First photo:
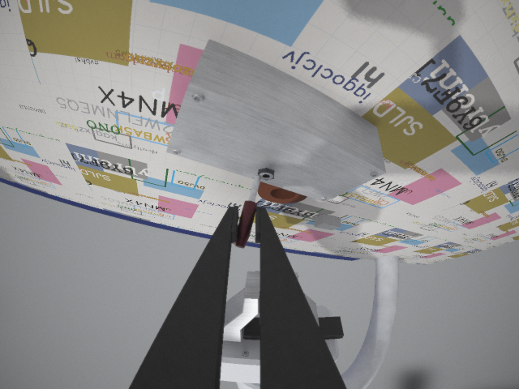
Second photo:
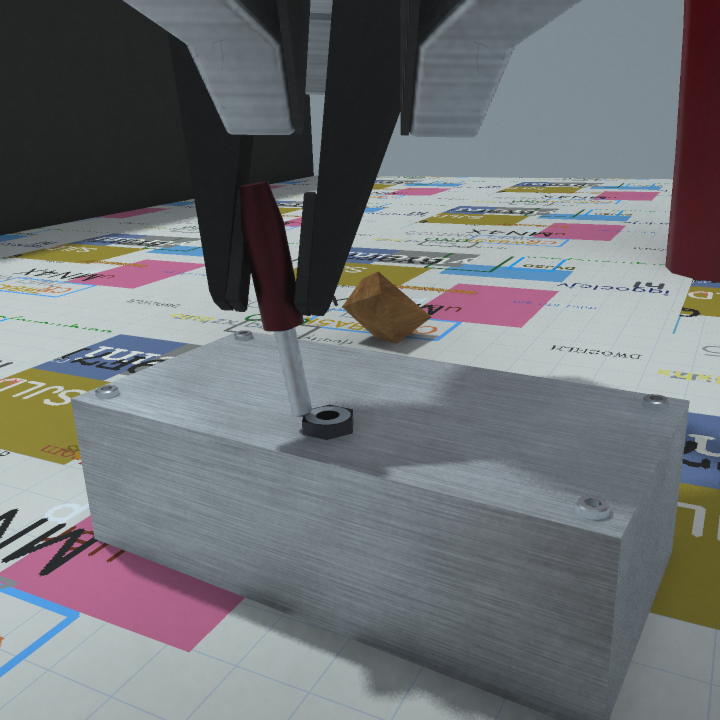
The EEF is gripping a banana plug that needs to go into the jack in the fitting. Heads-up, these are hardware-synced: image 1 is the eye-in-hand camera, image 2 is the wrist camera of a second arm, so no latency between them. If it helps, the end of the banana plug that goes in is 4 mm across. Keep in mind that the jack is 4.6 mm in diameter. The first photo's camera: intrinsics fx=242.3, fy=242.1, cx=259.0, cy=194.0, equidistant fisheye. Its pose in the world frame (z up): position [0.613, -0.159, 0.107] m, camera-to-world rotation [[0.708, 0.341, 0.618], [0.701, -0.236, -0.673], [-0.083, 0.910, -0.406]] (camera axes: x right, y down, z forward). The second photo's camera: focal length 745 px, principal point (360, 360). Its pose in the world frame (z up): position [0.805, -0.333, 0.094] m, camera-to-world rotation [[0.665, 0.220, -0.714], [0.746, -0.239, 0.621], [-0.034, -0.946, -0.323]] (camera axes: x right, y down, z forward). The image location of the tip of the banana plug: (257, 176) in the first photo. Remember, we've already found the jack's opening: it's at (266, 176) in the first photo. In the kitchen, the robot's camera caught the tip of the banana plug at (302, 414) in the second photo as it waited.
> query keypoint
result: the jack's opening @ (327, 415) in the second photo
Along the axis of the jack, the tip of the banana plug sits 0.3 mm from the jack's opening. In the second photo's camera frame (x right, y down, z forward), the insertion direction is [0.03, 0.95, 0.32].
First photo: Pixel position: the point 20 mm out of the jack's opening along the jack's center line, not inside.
(263, 207)

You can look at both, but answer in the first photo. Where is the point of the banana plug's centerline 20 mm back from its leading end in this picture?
(250, 206)

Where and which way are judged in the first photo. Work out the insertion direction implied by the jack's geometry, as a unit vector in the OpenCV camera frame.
[0.08, -0.91, 0.41]

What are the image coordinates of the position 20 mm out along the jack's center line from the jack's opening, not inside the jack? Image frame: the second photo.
(322, 314)

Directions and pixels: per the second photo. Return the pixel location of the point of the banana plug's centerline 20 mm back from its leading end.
(281, 314)

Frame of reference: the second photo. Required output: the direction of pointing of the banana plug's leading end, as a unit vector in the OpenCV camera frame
[0.17, 0.94, 0.31]

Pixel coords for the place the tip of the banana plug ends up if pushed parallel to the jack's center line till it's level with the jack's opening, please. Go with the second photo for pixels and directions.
(302, 415)

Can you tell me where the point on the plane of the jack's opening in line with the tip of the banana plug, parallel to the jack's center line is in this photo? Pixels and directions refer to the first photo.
(257, 175)

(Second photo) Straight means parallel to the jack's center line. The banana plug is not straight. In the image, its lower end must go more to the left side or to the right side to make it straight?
left

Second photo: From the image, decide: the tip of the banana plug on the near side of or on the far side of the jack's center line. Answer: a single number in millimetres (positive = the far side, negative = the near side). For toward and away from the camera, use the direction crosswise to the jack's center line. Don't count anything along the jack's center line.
1
